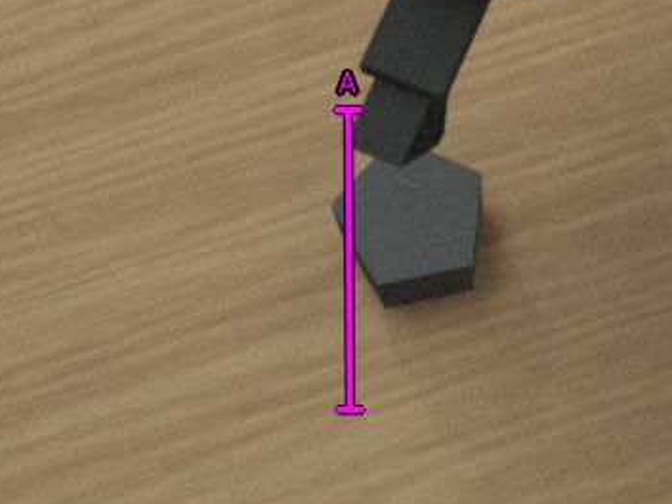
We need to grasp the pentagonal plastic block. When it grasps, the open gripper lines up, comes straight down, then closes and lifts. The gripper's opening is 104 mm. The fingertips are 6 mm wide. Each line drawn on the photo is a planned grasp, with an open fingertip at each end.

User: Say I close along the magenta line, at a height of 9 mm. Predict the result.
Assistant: A finger catches its edge, and pushes it aside.
